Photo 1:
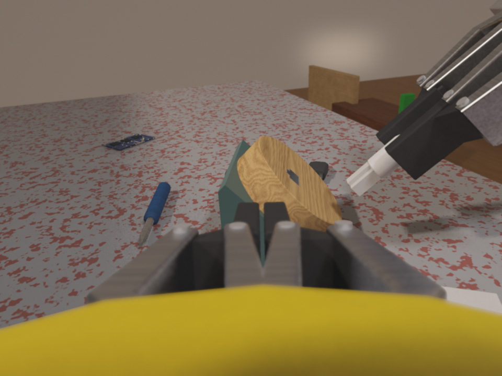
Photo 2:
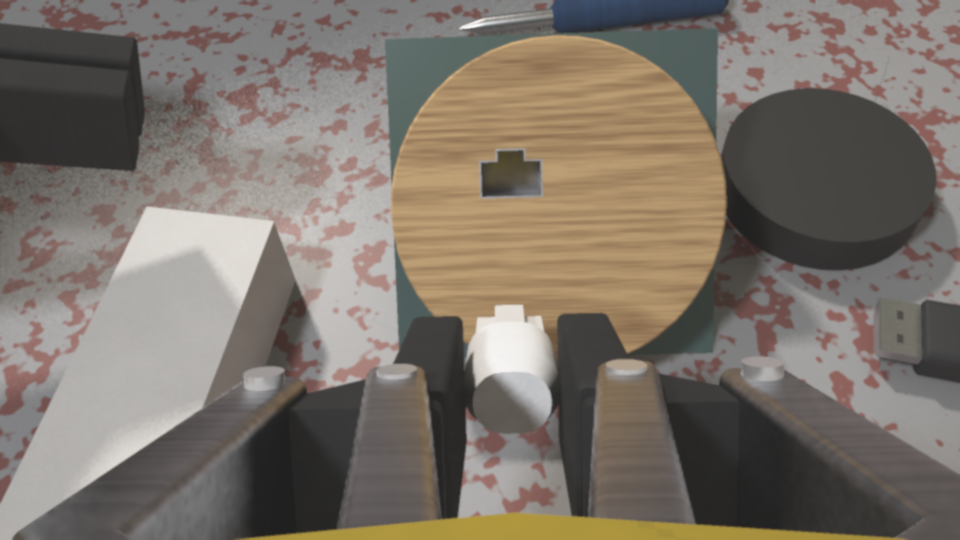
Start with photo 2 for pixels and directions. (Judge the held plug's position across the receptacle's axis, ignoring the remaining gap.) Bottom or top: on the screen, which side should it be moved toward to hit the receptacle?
top
